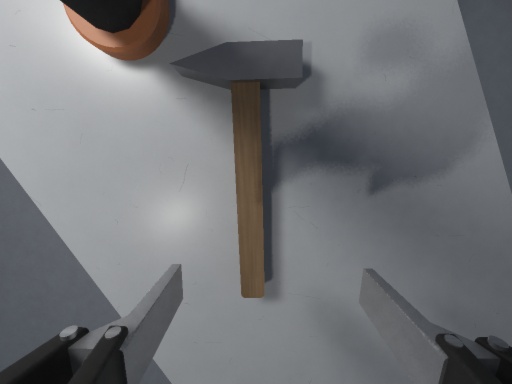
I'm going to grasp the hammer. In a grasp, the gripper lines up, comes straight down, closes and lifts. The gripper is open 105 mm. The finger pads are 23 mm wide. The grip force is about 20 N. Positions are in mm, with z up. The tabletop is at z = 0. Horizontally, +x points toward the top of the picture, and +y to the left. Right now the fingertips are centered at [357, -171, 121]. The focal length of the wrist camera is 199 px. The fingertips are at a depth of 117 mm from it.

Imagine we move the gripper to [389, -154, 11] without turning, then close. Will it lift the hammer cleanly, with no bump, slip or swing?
No.

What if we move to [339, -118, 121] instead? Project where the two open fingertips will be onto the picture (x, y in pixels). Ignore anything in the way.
[97, 307] and [270, 312]

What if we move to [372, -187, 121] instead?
[208, 259] and [391, 263]

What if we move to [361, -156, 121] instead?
[156, 275] and [336, 279]

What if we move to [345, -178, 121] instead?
[194, 299] and [370, 304]

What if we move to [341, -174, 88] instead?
[203, 272] and [340, 275]

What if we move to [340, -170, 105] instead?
[192, 287] and [345, 291]

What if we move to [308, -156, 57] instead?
[195, 284] and [305, 287]

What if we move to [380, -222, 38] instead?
[265, 205] and [373, 208]
